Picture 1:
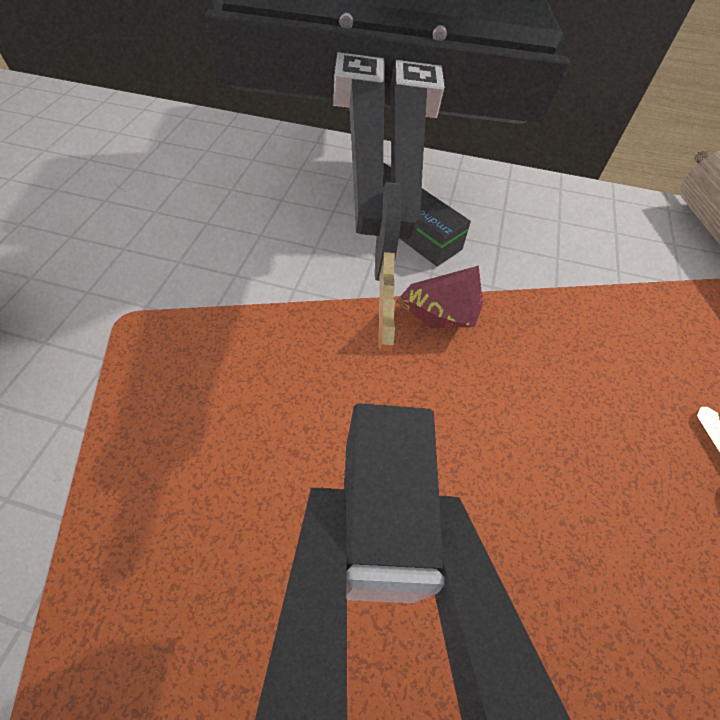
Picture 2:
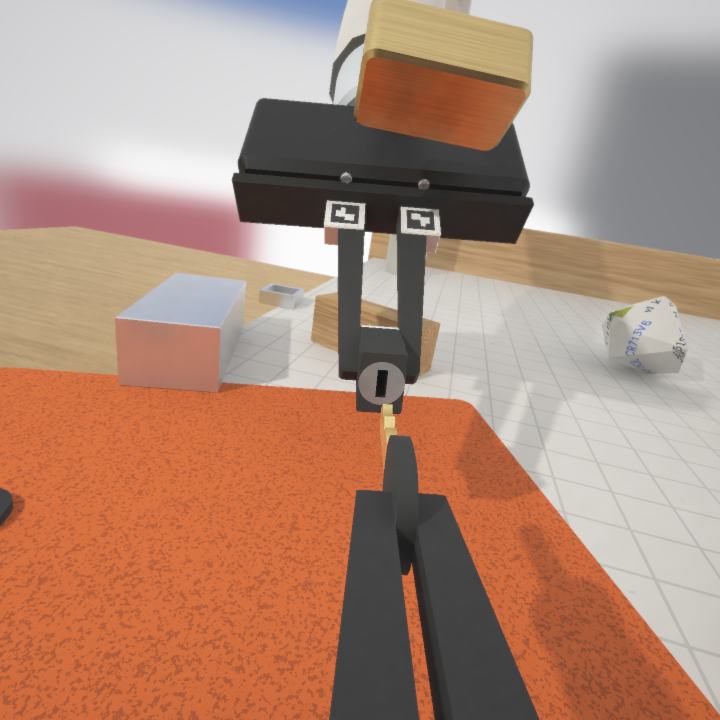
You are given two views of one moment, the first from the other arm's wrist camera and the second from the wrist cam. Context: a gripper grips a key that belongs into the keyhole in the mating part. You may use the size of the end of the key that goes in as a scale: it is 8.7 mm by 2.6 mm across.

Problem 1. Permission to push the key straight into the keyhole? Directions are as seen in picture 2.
Yes. It's lined up and straight, so push it straight in.
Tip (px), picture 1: [386, 347]
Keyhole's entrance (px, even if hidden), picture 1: [386, 428]
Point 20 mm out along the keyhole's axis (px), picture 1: [386, 346]
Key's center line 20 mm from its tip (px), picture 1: [386, 282]
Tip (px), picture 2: [385, 412]
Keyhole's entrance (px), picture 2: [381, 383]
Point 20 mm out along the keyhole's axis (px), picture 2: [385, 412]
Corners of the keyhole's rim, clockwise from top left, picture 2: [377, 369], [388, 370], [385, 397], [375, 396]
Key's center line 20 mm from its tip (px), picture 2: [390, 452]
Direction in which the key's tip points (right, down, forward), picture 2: [-0.01, -0.35, 0.94]
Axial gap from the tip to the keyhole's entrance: 19.7 mm
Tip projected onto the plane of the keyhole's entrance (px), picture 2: [381, 383]
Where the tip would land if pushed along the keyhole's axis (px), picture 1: [386, 428]
